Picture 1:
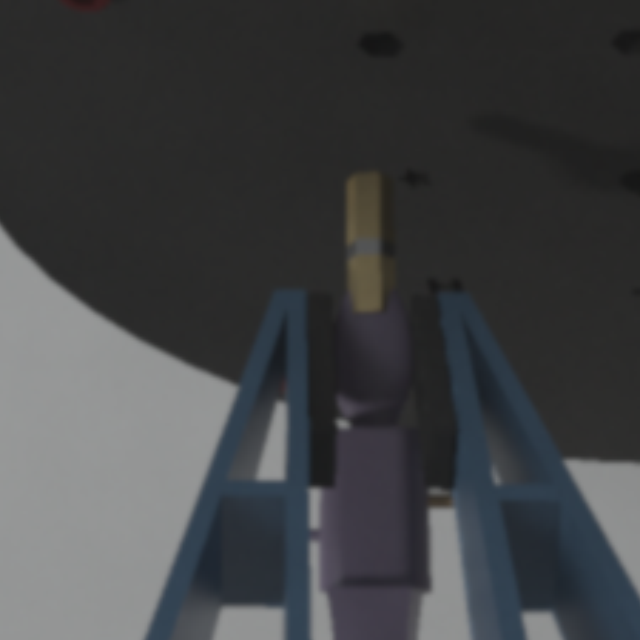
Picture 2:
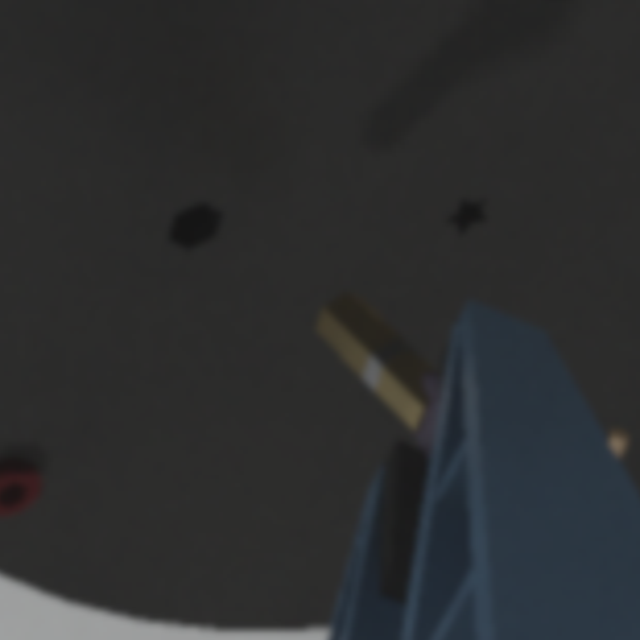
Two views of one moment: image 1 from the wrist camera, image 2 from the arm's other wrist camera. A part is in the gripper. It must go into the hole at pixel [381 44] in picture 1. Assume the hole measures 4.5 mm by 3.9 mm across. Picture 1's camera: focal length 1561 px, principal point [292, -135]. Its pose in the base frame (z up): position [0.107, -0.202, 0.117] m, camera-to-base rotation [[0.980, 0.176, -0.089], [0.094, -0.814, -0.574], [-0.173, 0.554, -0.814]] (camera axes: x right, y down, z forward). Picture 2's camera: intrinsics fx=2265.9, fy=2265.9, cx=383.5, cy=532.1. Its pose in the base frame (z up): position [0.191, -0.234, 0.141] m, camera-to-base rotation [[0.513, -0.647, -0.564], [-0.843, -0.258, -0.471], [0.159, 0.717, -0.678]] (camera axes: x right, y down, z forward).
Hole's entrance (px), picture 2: [195, 226]
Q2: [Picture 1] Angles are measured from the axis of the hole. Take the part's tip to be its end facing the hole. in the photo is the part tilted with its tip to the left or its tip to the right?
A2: left
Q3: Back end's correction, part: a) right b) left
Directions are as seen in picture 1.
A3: b
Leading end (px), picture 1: [370, 178]
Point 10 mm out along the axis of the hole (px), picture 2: [245, 316]
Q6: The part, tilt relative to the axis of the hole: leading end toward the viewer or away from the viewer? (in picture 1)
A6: Toward
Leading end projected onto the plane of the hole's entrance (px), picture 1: [379, 97]
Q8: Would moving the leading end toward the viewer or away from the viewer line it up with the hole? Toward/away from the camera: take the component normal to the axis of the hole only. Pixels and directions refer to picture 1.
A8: Toward
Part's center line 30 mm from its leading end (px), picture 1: [374, 537]
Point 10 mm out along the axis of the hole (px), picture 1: [370, 141]
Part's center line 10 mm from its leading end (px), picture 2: [419, 394]
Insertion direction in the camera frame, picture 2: [-0.40, -0.72, 0.57]
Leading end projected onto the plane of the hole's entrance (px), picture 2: [293, 237]
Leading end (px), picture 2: [338, 313]
